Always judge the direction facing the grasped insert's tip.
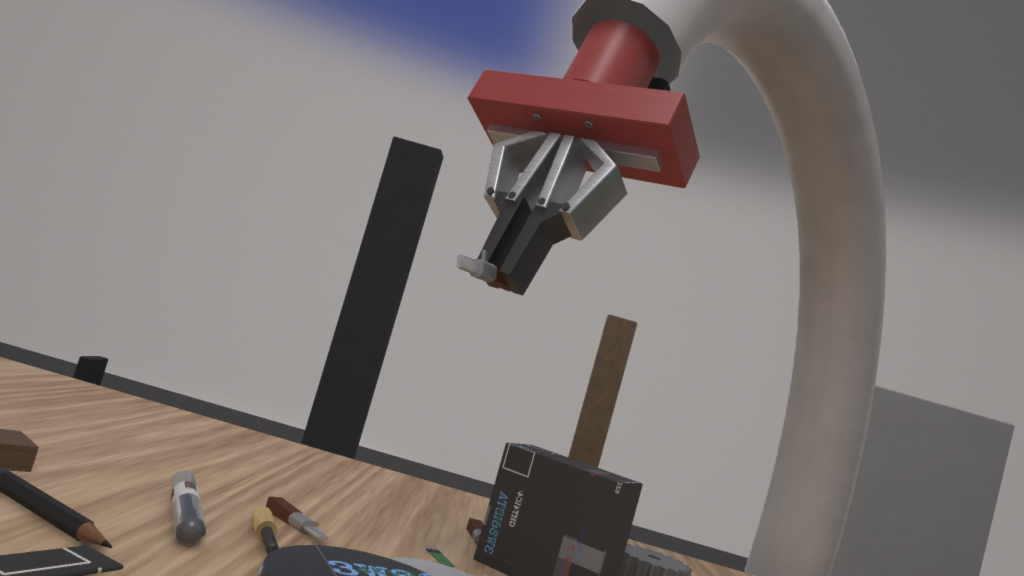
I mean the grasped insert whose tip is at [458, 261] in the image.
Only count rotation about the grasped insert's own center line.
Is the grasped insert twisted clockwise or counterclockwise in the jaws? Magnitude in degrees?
counterclockwise, 13°
